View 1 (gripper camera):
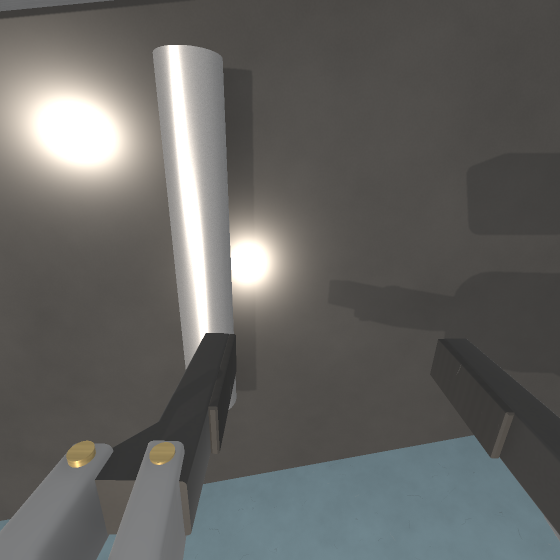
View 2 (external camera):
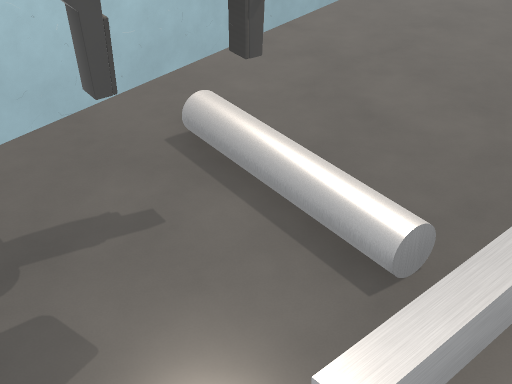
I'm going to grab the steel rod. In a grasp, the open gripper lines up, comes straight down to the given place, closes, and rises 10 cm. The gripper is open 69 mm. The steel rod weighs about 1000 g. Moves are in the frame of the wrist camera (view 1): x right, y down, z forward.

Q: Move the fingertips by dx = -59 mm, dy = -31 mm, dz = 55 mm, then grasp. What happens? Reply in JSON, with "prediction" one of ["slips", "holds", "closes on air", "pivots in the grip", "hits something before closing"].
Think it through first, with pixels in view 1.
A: Open fingertips: (137, 268) and (269, 271)
Their height above the table: 22 mm
Way in: clear.
The fingers overlap it by 8 mm from their tips.
They meet a corner or a slope.
That's too steep for friction to hold.
Answer: {"prediction": "slips"}

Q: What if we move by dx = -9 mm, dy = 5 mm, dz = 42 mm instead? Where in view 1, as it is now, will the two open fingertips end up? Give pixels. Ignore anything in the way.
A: (229, 342) and (372, 345)

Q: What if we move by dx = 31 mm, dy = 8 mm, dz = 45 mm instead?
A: (311, 347) and (451, 350)

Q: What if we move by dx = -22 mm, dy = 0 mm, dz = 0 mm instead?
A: (172, 351) and (369, 355)

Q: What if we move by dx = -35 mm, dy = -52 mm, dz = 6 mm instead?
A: (142, 206) and (329, 212)

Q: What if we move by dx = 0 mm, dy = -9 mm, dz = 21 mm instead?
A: (243, 319) and (408, 323)

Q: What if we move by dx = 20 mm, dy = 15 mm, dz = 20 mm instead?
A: (292, 378) and (459, 382)

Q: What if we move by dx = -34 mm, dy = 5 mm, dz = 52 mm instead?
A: (184, 339) and (318, 342)
